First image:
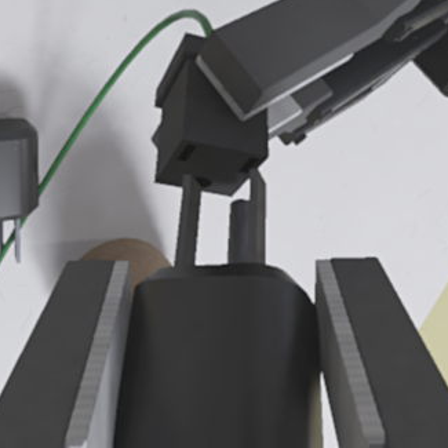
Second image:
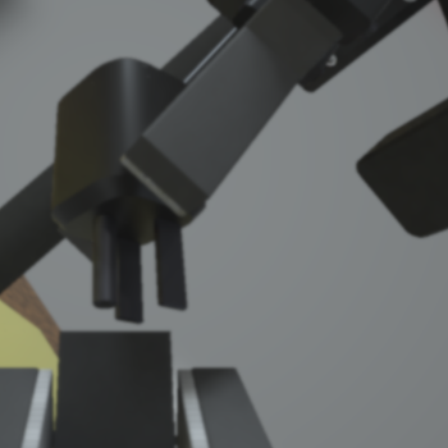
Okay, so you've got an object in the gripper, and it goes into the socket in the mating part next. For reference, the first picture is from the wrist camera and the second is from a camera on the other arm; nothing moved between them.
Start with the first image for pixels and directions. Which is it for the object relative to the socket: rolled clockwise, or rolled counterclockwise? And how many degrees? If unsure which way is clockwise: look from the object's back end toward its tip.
Counterclockwise, 38°

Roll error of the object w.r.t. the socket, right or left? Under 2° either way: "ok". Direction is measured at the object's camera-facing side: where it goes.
Left

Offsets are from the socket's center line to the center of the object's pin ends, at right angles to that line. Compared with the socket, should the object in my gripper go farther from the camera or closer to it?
It should go farther from the camera.

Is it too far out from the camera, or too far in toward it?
Too far in toward the camera, 1.2 mm.

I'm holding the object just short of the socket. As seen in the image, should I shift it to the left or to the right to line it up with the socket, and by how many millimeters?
To the left, 4.8 mm

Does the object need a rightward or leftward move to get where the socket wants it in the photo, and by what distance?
Leftward, 4.8 mm

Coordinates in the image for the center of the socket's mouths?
[209, 170]

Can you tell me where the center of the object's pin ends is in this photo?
[233, 189]

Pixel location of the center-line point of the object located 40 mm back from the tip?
[220, 441]

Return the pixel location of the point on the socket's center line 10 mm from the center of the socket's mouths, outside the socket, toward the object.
[207, 219]

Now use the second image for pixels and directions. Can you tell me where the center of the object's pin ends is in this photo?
[129, 311]

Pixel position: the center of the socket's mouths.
[115, 339]

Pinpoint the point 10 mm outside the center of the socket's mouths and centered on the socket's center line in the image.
[115, 287]

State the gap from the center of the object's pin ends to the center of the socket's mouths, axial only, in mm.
4.4 mm

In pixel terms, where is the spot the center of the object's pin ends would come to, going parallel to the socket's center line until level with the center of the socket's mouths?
[130, 335]

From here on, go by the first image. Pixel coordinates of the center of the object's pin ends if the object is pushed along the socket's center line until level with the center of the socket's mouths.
[233, 168]

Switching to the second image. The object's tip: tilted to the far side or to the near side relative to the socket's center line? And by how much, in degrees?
Near side, 2°
